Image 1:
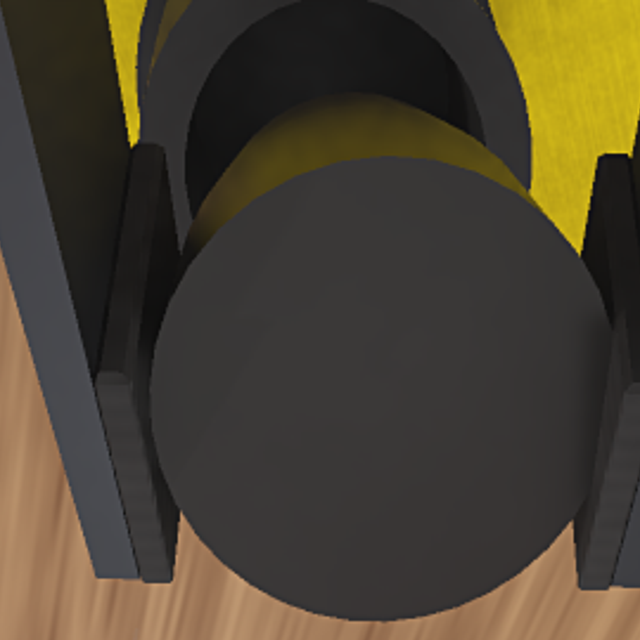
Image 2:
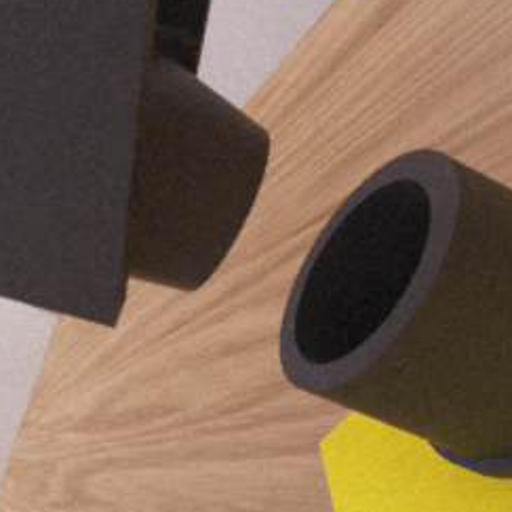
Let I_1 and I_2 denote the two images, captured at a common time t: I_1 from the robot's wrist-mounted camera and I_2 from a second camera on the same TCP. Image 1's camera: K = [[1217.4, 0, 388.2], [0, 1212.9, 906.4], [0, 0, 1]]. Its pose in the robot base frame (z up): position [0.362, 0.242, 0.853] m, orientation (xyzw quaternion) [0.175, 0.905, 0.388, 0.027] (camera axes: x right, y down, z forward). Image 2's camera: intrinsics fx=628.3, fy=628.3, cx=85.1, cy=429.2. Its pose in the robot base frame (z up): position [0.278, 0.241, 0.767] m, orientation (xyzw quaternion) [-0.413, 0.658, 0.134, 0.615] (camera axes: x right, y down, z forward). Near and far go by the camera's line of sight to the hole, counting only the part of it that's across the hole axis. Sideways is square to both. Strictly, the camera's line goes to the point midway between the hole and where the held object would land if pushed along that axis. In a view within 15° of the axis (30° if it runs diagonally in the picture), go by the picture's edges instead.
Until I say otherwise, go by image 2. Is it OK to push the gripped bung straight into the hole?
Yes. It's lined up and straight, so guide it straight in.
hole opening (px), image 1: (337, 182)
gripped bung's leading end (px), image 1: (354, 261)
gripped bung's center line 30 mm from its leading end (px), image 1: (384, 409)
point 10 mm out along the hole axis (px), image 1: (343, 213)
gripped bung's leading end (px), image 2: (221, 213)
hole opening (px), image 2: (353, 274)
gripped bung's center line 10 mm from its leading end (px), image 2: (161, 185)
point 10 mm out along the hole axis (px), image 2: (299, 249)
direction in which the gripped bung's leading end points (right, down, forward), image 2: [0.92, 0.33, 0.21]
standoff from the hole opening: 23.7 mm
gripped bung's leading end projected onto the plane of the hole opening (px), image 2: (354, 274)
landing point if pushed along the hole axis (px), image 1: (338, 180)
